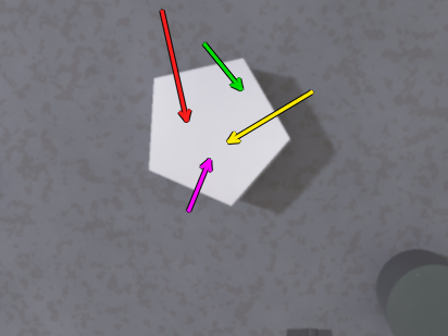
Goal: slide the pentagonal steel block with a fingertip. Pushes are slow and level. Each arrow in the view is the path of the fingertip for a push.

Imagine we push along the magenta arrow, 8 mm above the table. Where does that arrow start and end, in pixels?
From (188, 210) to (209, 160)

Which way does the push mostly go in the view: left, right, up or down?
up

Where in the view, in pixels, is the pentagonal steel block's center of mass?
(218, 132)

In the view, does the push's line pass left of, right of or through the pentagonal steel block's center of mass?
Through it

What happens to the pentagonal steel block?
It slides along with almost no turn.
